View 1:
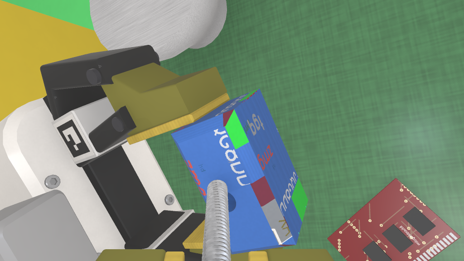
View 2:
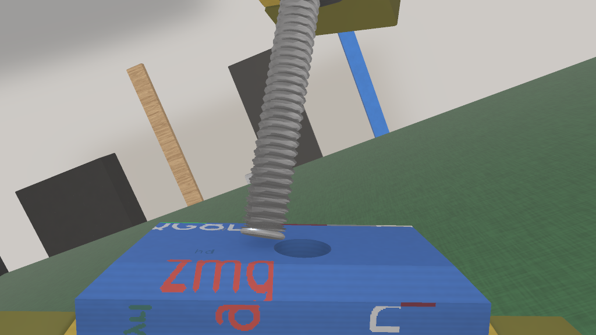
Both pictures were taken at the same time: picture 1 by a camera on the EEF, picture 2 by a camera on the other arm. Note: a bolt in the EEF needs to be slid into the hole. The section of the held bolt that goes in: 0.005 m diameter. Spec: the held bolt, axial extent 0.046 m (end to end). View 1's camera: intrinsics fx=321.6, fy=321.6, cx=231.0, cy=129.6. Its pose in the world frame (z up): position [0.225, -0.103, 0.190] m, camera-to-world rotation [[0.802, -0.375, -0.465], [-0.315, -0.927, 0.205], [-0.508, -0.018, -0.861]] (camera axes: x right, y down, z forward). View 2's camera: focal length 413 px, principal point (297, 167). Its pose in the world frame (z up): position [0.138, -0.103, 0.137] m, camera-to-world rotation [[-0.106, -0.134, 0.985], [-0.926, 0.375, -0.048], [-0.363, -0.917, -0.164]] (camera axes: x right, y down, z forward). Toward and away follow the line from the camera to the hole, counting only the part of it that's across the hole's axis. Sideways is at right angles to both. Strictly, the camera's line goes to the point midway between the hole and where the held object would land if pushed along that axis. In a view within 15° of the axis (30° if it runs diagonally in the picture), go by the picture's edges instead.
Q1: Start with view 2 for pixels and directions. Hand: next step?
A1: Swing the bolt's rear end 8° left and 21° towards the camera, pivoting on its tip. Move the bolt 4 mm right and 1 mm towards the camera. Then slide it straight in.
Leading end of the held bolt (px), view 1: (217, 188)
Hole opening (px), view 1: (224, 201)
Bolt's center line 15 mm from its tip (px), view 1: (216, 225)
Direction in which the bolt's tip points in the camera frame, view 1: [-0.03, -0.32, 0.95]
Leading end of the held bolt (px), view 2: (262, 236)
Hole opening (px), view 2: (302, 247)
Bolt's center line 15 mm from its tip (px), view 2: (283, 105)
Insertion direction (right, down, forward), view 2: [-0.02, 0.99, 0.13]
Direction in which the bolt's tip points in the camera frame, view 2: [-0.14, 0.96, -0.24]
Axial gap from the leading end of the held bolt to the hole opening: 1 mm
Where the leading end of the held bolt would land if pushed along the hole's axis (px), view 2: (262, 245)
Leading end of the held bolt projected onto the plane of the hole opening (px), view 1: (219, 186)
